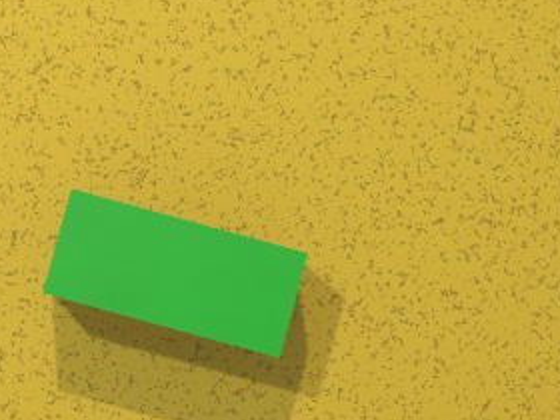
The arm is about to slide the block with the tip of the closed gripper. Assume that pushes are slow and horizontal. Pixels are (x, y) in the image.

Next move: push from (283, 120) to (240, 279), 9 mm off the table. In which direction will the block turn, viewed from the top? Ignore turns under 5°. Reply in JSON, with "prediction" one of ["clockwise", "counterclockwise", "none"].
{"prediction": "clockwise"}
